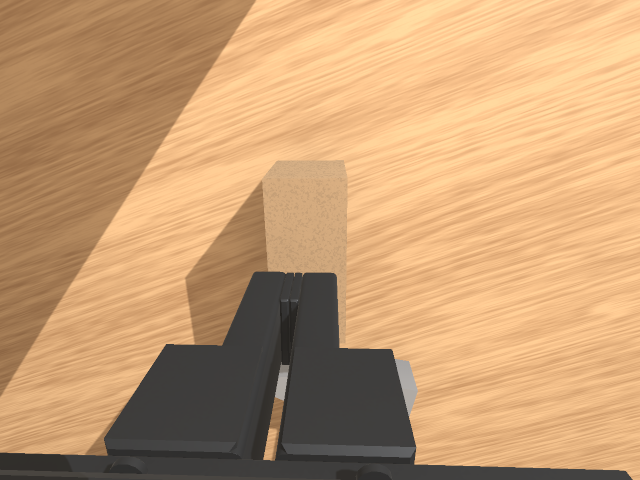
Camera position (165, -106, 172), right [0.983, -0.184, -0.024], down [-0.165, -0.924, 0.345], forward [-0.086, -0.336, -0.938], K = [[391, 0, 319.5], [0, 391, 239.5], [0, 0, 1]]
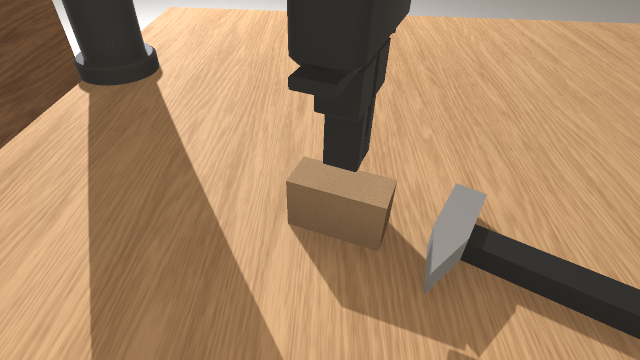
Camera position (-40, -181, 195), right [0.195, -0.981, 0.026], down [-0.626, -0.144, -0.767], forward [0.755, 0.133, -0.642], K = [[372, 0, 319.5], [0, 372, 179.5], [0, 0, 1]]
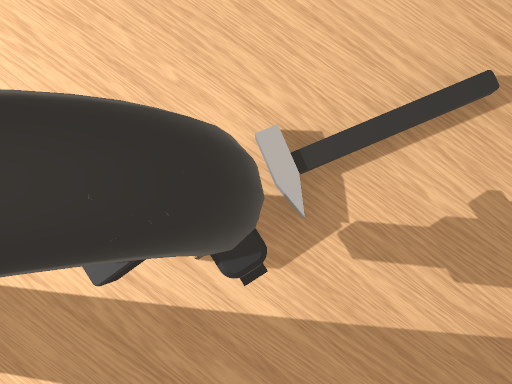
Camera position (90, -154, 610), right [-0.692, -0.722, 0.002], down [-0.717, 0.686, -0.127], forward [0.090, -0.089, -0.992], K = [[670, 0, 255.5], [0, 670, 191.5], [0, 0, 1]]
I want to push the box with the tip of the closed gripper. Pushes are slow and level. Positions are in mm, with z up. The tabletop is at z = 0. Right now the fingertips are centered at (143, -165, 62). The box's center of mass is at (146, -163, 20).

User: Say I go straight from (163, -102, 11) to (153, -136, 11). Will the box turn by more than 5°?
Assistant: No
